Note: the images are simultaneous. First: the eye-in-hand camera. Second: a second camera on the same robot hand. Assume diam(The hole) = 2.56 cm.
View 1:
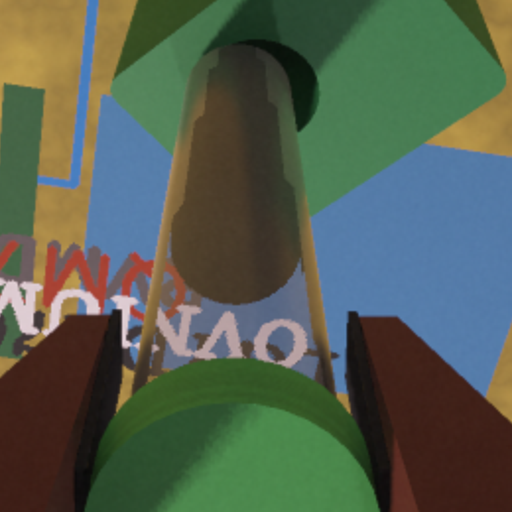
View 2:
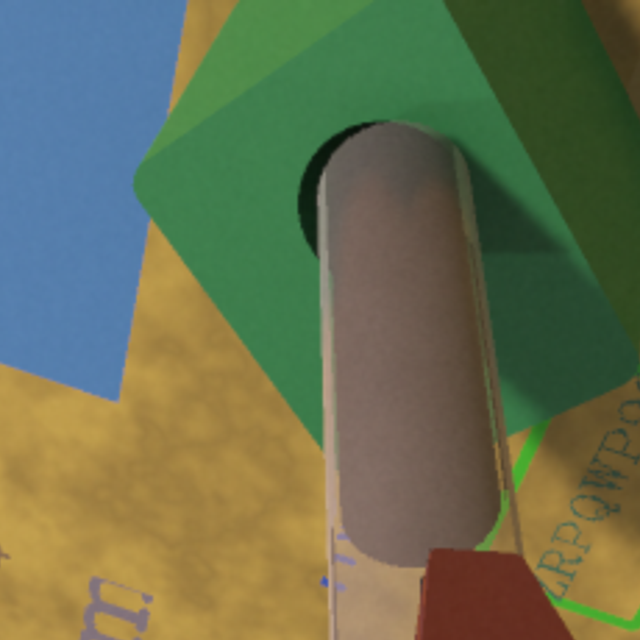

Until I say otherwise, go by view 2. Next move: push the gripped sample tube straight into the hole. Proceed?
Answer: No. Swing the gripped sample tube's back end 13° left, pivoting on its tip. Shift the gripped sample tube 0.43 cm to the far side. Then guide it straight in.
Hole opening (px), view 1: (258, 93)
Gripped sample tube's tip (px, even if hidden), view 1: (237, 93)
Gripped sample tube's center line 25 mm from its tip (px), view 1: (237, 137)
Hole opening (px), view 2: (383, 210)
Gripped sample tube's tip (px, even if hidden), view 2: (393, 192)
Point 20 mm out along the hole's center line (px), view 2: (357, 281)
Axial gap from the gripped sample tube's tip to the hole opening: 0.24 cm
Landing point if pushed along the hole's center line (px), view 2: (396, 184)
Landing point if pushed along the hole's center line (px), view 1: (238, 87)
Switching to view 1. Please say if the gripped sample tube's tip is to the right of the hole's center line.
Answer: No
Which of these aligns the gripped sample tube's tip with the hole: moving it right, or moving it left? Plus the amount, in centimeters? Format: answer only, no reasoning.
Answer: 0.42 cm right
